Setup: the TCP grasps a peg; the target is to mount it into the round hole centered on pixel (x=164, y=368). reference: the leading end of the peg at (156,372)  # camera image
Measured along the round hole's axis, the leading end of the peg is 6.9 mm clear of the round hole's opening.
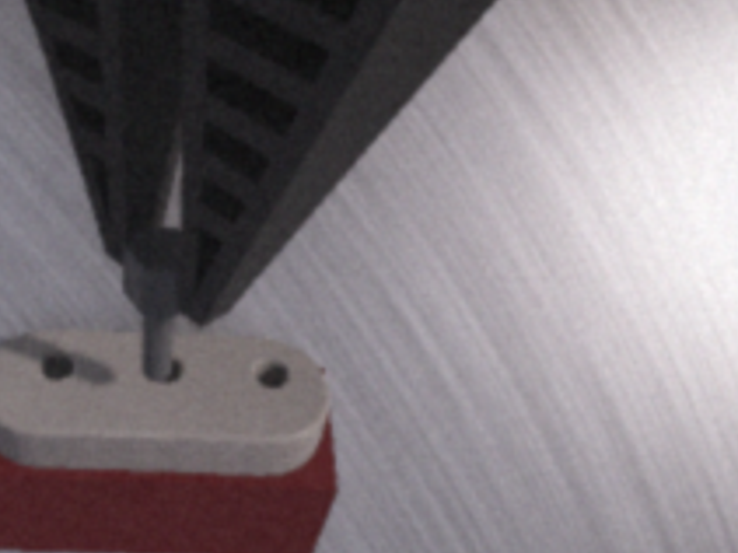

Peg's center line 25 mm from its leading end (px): (160,267)
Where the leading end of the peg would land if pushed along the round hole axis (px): (154,397)
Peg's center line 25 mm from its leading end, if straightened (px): (160,267)
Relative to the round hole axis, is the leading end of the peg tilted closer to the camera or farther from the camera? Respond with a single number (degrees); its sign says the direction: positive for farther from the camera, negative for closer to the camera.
0
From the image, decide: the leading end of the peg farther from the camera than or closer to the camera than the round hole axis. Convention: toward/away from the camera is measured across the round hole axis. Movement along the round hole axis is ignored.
Closer
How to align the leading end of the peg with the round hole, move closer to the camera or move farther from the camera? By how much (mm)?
Farther, 6.9 mm
